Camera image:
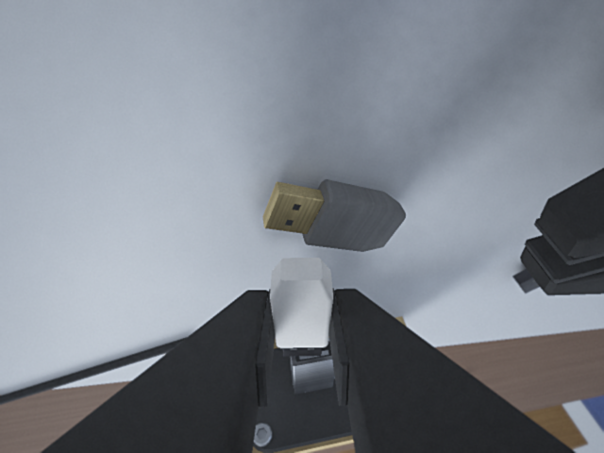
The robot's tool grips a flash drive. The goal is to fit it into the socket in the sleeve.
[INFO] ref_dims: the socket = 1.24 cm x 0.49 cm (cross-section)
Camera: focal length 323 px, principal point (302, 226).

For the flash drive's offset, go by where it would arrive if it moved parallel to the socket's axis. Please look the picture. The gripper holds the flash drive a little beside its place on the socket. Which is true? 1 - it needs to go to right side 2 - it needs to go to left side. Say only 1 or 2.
1

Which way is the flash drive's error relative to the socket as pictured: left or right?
Left

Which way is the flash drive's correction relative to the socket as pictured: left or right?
Right

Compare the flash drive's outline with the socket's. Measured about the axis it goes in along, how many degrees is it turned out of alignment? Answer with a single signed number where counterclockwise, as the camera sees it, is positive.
-10 degrees

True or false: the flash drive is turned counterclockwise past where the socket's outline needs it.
False

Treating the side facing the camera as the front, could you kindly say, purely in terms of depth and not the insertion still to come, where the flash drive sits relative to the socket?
In front of it
